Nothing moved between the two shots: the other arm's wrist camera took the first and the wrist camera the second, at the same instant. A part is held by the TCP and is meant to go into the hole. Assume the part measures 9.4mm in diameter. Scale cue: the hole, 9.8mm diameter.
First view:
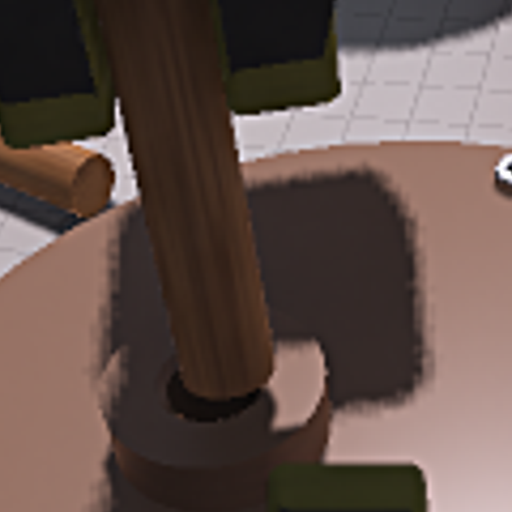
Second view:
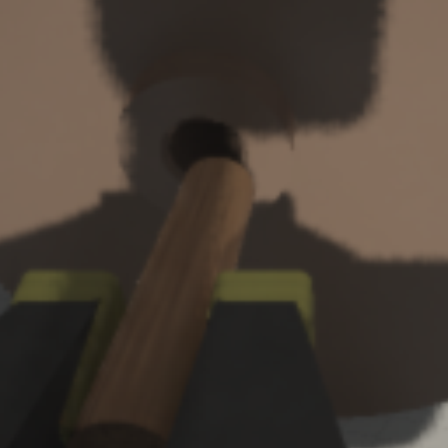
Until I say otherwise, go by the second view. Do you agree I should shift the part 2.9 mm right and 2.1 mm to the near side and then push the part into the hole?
No. That move goes the wrong way. Swing the part's back end 4 deg right and 10 deg to the far side, pivoting on its tip. Shift the part 2.9 mm left and 2.1 mm to the near side. Then slide it straight in.
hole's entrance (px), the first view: (211,380)
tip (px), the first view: (228,370)
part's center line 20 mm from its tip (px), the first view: (191,188)
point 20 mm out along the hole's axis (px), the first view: (178,229)
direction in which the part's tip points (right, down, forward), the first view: [0.14, 0.76, 0.63]
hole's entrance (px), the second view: (204,155)
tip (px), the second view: (219,189)
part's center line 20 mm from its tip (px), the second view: (191,268)
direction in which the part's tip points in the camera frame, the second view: [0.02, -0.54, 0.84]
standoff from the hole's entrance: 3.9 mm
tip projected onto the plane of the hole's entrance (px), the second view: (222,172)
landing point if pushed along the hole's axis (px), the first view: (234,397)
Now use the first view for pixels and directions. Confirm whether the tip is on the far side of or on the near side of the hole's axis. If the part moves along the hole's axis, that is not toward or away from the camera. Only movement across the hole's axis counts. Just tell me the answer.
near side
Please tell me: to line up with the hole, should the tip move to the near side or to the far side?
far side
